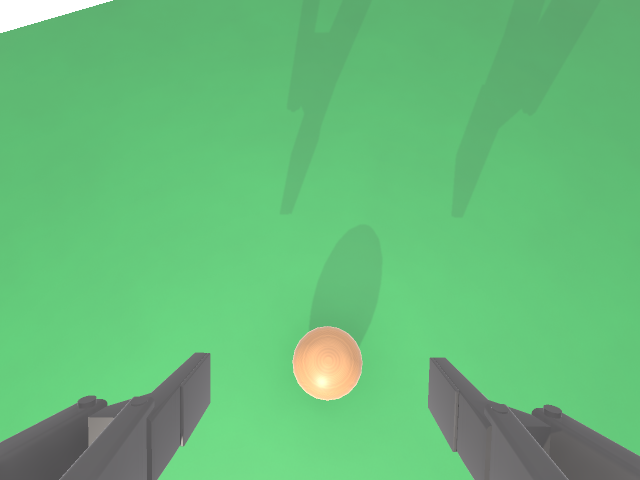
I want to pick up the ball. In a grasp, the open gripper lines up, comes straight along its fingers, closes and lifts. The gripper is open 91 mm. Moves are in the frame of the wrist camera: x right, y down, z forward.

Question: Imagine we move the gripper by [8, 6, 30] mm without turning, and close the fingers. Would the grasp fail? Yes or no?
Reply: No
